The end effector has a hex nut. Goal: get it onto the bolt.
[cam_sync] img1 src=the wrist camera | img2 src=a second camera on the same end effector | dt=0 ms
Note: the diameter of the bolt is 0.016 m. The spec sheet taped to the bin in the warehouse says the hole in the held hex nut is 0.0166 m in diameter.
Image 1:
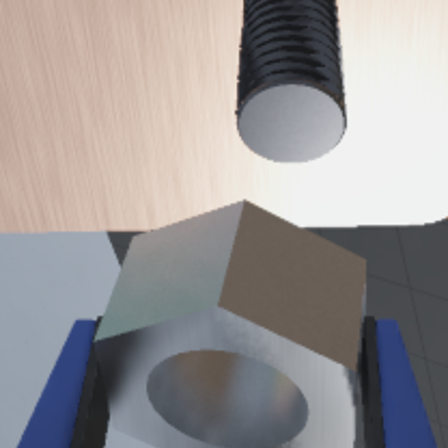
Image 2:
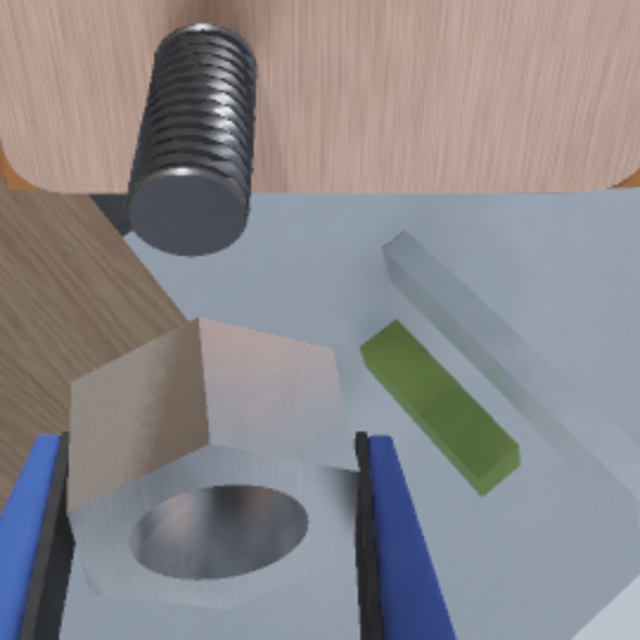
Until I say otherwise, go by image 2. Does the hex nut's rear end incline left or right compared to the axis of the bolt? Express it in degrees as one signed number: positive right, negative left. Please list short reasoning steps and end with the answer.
Leading end at (208, 407)
10 mm back along its center line: (216, 498)
If it were straight, that would be at (200, 498)
The difference has a component of 16.0 px right
At about 10.56 px/mm, that's 16.0 / 10.56 = 1.5 mm
Its rear end leans asin(1.5 / 10) = 9° that way, so its leading end points left
Final answer: 9
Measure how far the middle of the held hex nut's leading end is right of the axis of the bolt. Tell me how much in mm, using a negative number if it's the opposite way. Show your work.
Leading end at (208, 407), bolt at (186, 216)
Gap along the axis ≈ 27.5 mm
Pushed straight on, it lands at (224, 217)
Its miss has a component of 37.6 px right
Scale that way ≈ 8.02 px/mm
Offset = 37.6 / 8.02 = 4.7 mm
Final answer: 4.7
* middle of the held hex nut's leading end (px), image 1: (251, 291)
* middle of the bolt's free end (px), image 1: (291, 125)
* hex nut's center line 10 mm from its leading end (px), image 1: (234, 370)
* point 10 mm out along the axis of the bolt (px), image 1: (292, 178)
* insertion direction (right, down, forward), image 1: [-0.01, -0.56, 0.83]
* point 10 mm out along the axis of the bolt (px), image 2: (178, 277)
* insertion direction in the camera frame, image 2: [0.01, -0.60, 0.80]
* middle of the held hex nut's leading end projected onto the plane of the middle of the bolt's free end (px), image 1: (257, 125)
